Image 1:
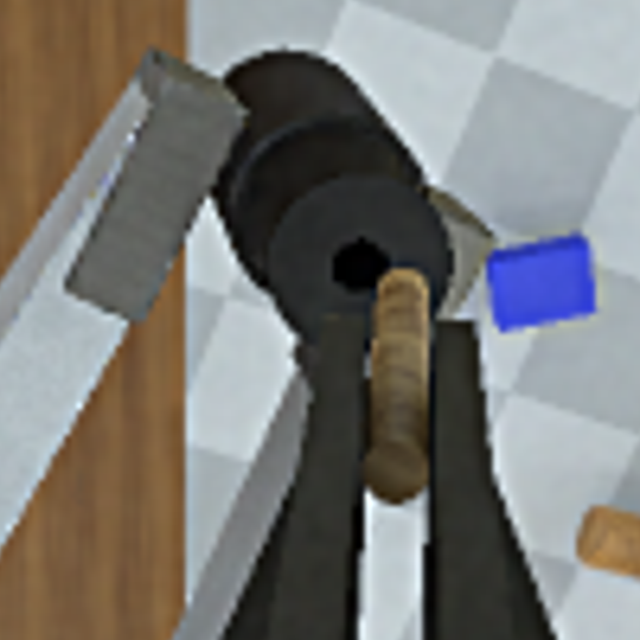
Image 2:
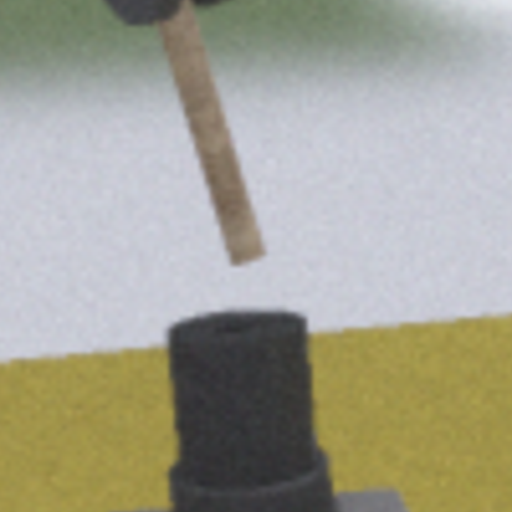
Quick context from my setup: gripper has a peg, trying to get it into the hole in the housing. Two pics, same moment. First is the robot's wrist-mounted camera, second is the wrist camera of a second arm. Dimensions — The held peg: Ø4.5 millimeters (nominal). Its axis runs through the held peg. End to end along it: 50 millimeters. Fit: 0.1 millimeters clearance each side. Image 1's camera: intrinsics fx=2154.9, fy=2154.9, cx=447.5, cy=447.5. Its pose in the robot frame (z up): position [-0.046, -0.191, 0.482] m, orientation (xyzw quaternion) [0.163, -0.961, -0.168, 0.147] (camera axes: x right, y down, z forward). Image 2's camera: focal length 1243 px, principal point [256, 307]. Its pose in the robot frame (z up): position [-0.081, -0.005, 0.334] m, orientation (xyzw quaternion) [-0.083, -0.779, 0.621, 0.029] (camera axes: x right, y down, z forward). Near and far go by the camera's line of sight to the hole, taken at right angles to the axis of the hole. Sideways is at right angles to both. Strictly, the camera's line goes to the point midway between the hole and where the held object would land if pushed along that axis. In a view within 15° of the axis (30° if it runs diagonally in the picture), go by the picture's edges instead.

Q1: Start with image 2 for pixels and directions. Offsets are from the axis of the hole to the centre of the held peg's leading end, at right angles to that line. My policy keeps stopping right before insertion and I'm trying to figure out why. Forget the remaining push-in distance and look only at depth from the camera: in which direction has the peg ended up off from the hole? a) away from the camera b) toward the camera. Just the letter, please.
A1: a

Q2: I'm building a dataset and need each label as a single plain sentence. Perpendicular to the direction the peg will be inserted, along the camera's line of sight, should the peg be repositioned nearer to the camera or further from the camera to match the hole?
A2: It should be repositioned nearer to the camera.

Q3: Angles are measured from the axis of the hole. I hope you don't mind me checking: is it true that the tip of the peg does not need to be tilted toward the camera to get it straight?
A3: No

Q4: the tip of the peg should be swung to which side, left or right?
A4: left

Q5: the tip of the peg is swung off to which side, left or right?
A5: right
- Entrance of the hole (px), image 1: [360, 267]
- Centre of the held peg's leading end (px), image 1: [402, 293]
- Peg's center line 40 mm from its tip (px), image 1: [397, 429]
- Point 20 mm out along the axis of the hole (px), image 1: [402, 337]
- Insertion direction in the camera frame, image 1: [-0.21, -0.36, 0.91]
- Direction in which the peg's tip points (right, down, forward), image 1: [-0.01, -0.31, 0.95]
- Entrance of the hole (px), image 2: [236, 326]
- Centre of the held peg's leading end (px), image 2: [248, 258]
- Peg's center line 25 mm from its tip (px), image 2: [186, 55]
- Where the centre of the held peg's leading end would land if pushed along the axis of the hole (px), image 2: [254, 322]
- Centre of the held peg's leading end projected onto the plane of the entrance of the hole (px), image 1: [386, 268]
